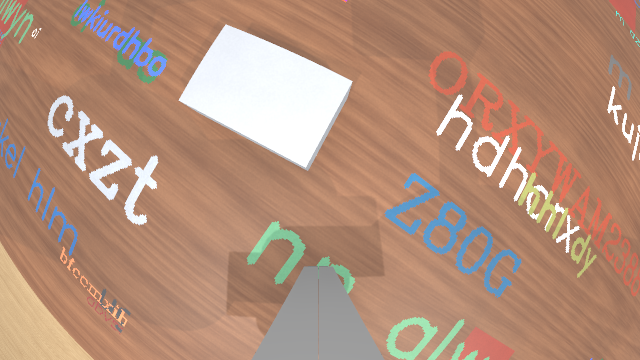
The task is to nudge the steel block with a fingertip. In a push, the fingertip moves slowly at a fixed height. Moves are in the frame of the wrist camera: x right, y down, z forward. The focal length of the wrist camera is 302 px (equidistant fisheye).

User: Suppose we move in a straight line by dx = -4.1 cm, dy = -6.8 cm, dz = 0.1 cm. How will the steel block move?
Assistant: It slides, and turns clockwise by about 20° (seen from above).
